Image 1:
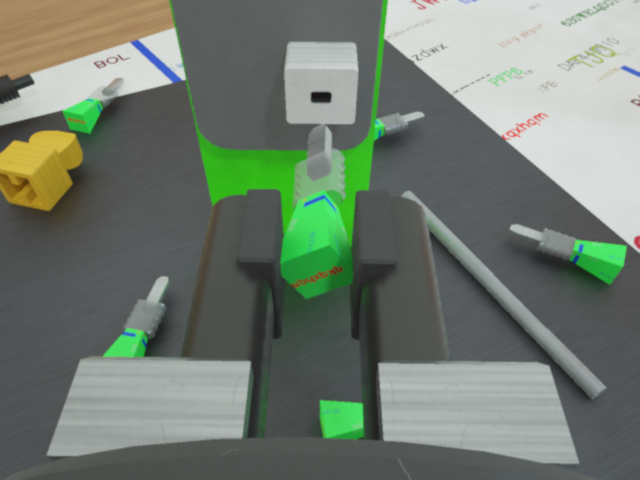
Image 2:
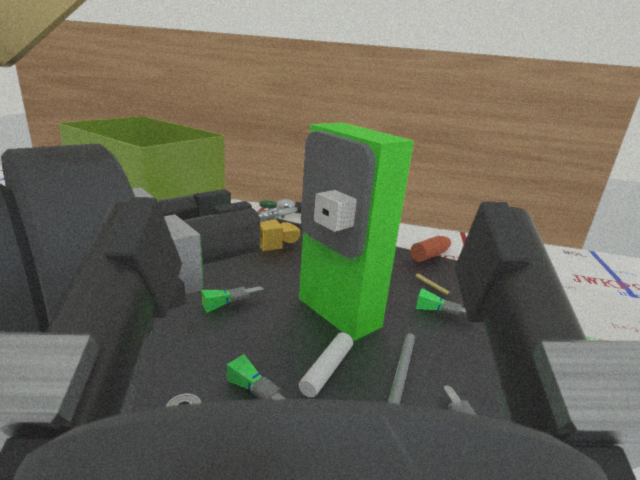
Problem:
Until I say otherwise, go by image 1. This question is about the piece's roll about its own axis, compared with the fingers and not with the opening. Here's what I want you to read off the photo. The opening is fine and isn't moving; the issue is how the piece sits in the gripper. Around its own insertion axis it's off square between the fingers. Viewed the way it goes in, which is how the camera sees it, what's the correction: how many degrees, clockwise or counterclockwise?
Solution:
31 degrees clockwise

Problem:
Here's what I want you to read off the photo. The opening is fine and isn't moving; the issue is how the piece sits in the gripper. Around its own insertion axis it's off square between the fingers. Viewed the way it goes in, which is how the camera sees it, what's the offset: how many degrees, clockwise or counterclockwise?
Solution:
31 degrees counterclockwise

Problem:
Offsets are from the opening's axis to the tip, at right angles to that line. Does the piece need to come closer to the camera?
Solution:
No.

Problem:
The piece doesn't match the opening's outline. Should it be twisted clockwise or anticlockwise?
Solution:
clockwise

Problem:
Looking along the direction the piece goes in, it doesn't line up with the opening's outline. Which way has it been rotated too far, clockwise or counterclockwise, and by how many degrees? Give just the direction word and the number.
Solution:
counterclockwise 31

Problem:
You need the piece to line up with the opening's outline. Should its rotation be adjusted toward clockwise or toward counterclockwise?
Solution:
It should be adjusted toward clockwise.
